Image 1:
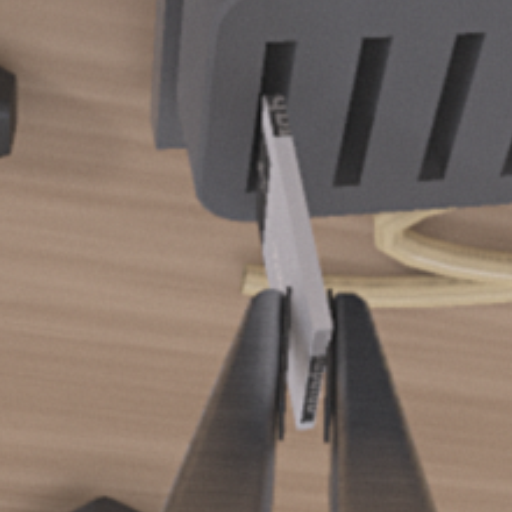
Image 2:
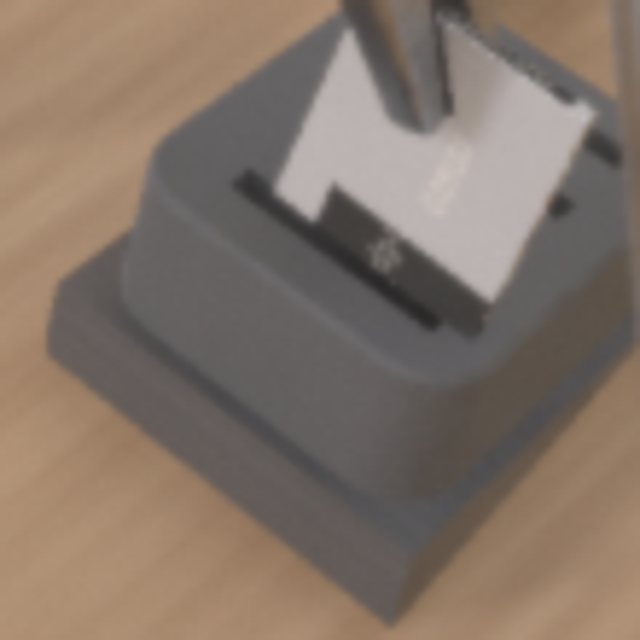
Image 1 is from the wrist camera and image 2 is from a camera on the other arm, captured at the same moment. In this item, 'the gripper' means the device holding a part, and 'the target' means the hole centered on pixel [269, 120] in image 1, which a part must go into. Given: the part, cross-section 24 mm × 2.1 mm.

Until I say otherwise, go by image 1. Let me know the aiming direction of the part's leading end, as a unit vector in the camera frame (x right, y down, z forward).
[-0.16, -0.85, 0.50]
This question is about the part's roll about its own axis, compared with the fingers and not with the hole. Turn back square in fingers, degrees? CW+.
-3°
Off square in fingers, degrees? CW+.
+3°
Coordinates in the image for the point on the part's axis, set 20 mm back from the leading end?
(295, 292)
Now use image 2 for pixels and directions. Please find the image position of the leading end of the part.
(376, 261)
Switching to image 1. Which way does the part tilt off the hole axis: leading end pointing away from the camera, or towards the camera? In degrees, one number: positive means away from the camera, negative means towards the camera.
-7
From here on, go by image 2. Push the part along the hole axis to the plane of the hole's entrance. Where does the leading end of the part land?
(372, 274)
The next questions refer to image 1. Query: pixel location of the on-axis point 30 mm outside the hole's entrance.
(319, 313)
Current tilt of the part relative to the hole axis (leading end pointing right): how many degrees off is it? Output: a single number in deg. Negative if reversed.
2
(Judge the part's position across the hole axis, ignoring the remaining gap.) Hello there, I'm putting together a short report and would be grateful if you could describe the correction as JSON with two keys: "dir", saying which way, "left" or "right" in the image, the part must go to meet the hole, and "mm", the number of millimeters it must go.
{"dir": "right", "mm": 1.3}
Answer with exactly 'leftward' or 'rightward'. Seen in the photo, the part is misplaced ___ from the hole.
leftward
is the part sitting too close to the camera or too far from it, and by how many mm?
too far from the camera, 4.1 mm
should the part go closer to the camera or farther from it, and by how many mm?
closer to the camera, 4.1 mm
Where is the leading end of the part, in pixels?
(267, 155)
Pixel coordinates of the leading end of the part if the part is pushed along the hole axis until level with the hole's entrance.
(265, 145)
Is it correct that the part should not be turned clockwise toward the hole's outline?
No
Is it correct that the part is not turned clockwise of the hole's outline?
Yes
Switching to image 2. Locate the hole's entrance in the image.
(338, 248)
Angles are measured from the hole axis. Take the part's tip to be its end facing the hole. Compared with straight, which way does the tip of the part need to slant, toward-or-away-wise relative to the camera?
Toward the camera
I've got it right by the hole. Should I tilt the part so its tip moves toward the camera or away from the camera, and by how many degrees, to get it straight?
Tip toward the camera, 3°
